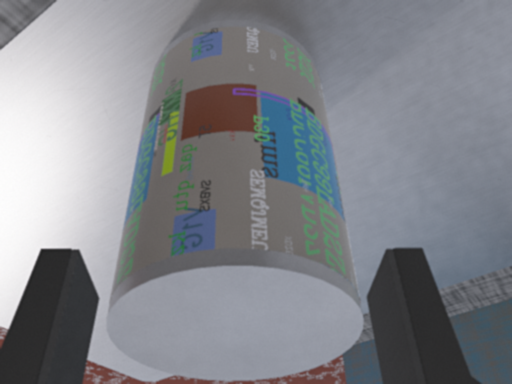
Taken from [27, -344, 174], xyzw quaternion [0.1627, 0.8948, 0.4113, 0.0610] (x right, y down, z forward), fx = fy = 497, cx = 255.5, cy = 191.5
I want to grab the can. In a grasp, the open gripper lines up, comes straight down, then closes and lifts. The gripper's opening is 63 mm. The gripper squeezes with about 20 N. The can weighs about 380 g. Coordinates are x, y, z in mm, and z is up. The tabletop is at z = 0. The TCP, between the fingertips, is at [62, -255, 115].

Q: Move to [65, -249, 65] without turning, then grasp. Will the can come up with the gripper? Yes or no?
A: No
